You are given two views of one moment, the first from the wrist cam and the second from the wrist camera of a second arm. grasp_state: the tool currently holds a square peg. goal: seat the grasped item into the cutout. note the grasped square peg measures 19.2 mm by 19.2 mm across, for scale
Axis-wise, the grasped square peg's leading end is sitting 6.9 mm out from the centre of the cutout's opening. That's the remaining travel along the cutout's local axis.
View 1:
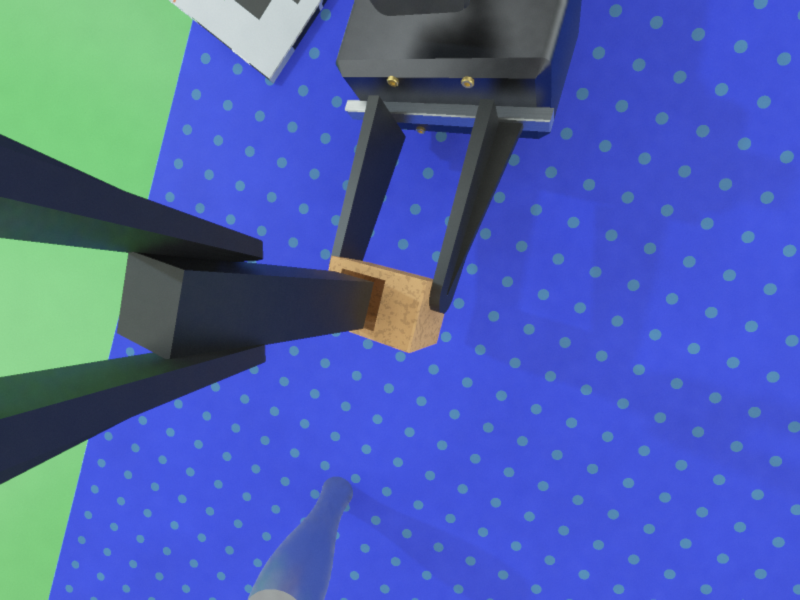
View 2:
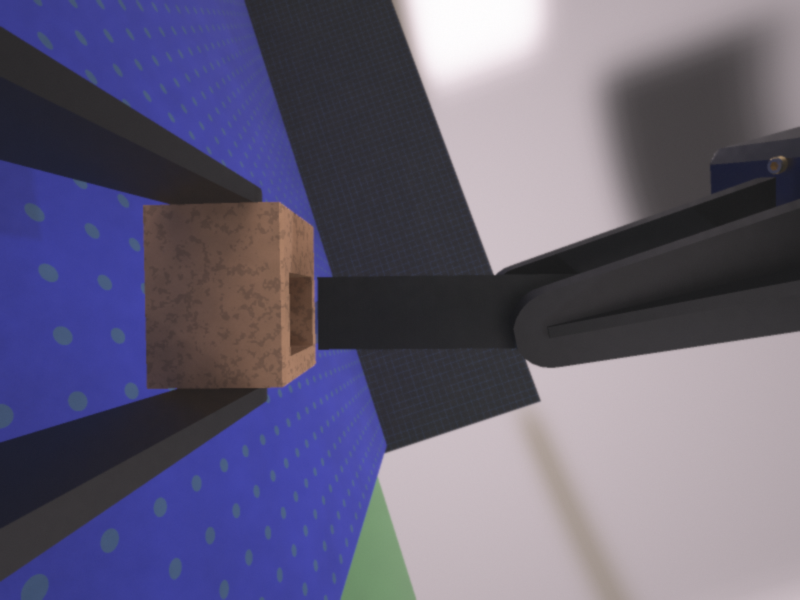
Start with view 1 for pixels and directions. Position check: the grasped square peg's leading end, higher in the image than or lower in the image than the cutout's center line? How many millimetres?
0.1 mm lower
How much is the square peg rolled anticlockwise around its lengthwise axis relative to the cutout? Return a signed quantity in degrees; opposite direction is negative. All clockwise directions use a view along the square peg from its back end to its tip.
0
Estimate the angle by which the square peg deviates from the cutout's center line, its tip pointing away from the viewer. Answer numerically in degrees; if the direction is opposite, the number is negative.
0
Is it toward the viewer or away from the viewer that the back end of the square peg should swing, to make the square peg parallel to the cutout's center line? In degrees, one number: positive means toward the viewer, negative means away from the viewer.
0
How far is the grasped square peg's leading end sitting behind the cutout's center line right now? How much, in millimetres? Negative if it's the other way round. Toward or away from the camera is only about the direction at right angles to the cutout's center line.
0.0
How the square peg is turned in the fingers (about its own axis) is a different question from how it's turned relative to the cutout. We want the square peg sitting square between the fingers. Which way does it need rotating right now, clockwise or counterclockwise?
It needs rotating counterclockwise, by 16°.
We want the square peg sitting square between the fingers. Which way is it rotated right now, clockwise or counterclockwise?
Right now it's rotated clockwise, by 16°.
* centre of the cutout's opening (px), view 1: x=357, y=299
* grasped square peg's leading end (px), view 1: x=348, y=299
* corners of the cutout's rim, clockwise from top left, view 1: x=341, y=268, x=385, y=280, x=373, y=331, x=331, y=316
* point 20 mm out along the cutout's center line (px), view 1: x=329, y=299
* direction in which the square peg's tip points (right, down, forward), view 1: [0.42, -0.01, 0.91]
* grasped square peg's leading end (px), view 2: x=325, y=312
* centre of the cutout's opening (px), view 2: x=302, y=312
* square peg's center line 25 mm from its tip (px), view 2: x=412, y=311
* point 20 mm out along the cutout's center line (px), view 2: x=370, y=311
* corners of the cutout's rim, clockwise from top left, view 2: x=288, y=272, x=311, y=277, x=312, y=345, x=290, y=356
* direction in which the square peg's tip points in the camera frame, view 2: [-1.00, 0.01, 0.02]
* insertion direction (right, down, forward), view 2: [-1.00, 0.02, 0.03]
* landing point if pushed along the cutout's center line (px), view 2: x=302, y=312
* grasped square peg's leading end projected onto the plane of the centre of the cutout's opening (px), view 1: x=357, y=299
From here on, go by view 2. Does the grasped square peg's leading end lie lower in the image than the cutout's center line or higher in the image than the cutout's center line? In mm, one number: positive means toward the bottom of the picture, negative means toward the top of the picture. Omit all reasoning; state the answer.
-0.1
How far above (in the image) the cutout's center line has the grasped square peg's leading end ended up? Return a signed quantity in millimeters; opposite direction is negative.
+0.1
